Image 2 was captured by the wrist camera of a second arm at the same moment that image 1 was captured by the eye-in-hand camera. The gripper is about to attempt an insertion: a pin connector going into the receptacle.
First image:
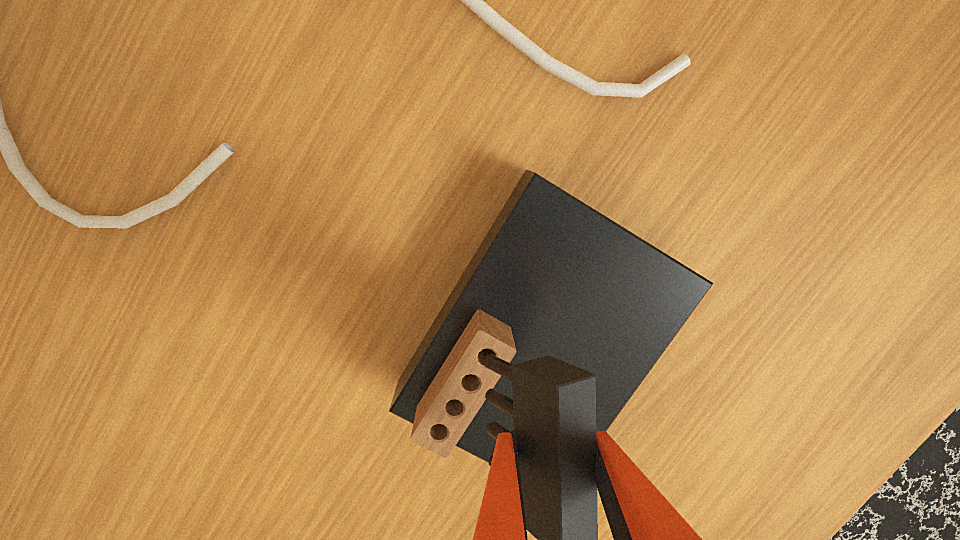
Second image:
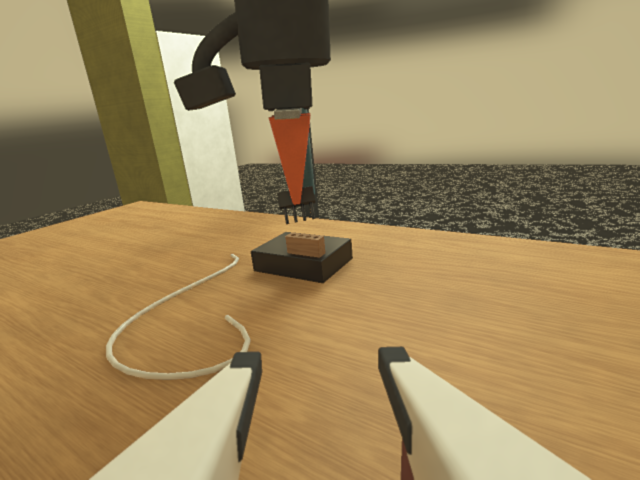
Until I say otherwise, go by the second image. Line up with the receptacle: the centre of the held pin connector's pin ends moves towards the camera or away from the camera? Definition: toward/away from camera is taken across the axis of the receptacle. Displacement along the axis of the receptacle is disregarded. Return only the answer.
Towards
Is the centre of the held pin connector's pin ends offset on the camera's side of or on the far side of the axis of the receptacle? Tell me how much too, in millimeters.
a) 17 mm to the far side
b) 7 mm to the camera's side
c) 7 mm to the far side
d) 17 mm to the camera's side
c
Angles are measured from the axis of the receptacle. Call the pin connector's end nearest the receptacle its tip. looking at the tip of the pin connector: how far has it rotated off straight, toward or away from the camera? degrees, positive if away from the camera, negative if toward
-30°
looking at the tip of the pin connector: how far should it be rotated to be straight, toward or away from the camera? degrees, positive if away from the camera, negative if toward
+30°
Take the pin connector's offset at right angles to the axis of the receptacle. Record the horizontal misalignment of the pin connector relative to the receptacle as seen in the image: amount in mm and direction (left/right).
2 mm left
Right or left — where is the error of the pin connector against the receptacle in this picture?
Left
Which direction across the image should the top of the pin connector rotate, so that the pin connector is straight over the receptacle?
Right
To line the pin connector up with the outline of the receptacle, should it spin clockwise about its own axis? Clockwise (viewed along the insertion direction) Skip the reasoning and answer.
Yes
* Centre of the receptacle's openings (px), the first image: [462, 396]
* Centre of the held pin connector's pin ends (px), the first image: [491, 411]
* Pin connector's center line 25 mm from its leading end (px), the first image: [563, 458]
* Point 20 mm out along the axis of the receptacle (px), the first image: [461, 441]
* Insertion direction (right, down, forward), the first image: [-0.02, -0.23, 0.97]
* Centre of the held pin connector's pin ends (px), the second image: [300, 221]
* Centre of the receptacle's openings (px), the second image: [304, 236]
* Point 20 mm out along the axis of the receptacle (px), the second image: [301, 214]
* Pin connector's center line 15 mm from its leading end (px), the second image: [297, 205]
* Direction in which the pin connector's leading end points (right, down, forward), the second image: [0.18, 0.97, -0.17]
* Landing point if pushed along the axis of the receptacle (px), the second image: [302, 233]
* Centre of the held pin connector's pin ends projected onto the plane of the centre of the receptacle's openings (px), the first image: [489, 387]
